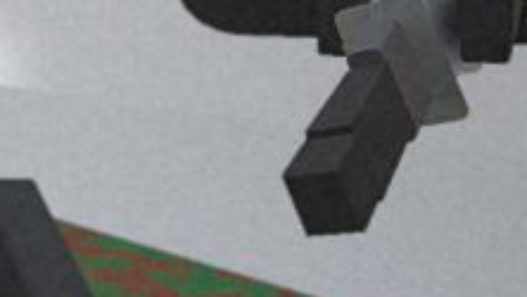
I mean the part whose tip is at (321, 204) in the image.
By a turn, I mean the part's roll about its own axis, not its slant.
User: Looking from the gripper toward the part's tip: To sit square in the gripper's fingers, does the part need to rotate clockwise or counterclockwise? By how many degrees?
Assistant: counterclockwise, 19°
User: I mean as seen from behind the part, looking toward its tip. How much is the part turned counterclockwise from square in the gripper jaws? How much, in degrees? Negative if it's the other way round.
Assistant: -19
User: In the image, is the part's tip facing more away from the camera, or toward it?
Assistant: toward
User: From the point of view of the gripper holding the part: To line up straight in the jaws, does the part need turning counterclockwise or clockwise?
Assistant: counterclockwise
